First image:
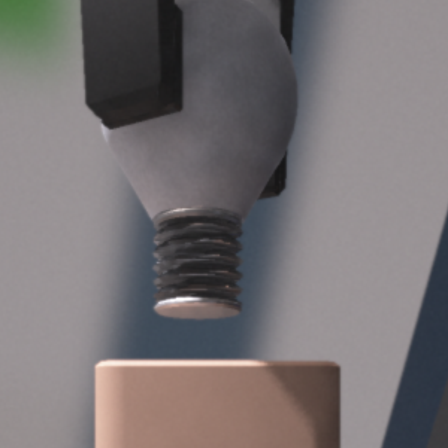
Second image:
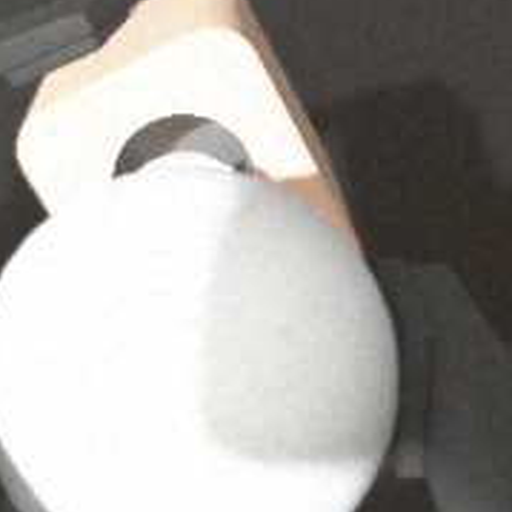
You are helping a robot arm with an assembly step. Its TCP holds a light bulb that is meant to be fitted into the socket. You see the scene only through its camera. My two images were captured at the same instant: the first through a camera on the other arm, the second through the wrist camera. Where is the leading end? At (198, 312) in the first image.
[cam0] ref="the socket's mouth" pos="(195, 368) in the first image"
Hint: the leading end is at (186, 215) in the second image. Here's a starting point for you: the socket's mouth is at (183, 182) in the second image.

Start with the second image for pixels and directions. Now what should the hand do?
It's lined up and straight, so push it straight in.
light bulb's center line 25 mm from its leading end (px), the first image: (198, 178)
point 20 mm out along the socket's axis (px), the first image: (195, 261)
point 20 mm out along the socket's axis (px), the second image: (183, 243)
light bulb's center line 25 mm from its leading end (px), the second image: (187, 307)
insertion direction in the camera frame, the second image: [-0.01, -0.32, 0.95]
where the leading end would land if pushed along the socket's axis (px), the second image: (186, 186)
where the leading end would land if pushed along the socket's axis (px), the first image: (198, 368)
